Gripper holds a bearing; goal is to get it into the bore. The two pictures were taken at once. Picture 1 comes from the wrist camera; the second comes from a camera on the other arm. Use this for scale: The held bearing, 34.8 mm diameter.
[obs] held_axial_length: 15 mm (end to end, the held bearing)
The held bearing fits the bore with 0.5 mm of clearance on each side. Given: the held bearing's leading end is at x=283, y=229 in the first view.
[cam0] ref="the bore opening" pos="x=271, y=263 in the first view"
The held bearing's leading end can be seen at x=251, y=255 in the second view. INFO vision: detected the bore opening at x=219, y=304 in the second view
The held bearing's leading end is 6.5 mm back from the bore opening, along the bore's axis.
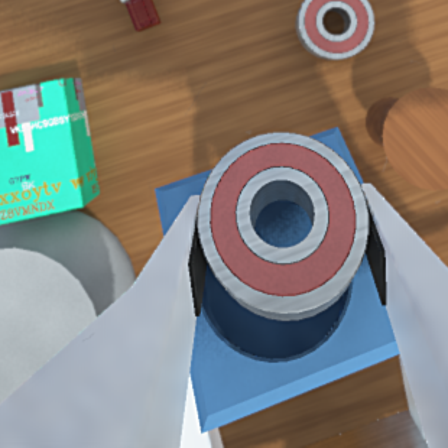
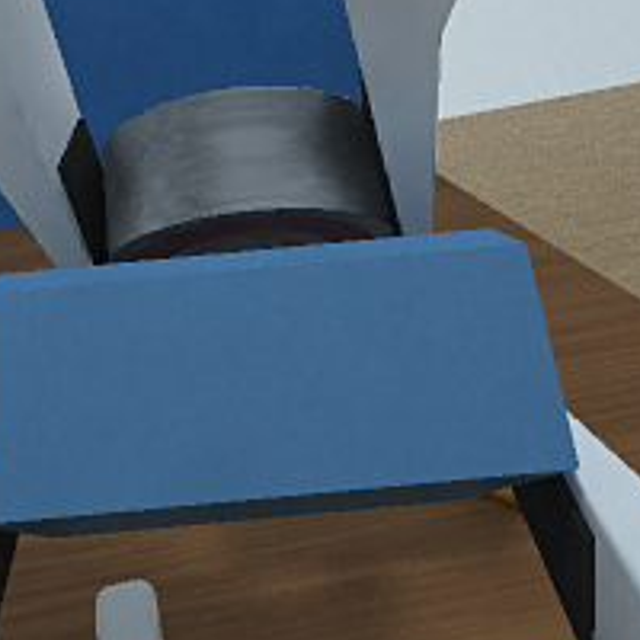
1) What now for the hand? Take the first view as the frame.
Shift the bearing 3 mm left and 6 mm down in the image. Then guide it straight in.
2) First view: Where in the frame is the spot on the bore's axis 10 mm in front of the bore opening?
x=270, y=255
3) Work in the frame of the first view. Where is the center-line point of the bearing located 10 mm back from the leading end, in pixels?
x=282, y=218
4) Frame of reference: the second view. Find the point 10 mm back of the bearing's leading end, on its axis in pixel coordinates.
x=242, y=178
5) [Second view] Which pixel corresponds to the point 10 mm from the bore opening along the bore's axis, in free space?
x=210, y=220
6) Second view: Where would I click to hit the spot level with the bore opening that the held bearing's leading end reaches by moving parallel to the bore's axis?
x=258, y=309
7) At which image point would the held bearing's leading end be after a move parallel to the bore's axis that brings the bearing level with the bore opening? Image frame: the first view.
x=283, y=236
